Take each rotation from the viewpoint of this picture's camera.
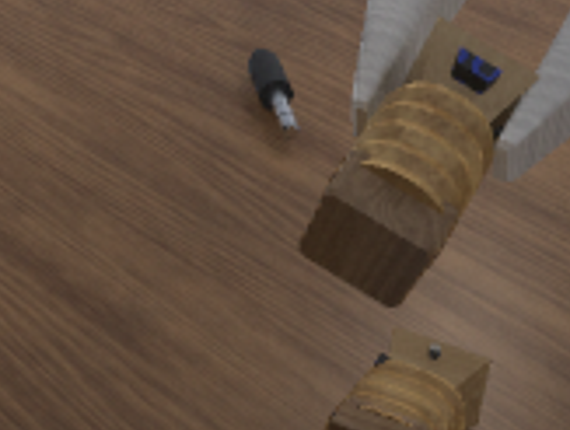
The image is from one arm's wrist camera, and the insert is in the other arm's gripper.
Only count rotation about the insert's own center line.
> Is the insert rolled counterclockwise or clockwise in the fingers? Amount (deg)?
Clockwise, 22 degrees

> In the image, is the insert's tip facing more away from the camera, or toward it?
Toward
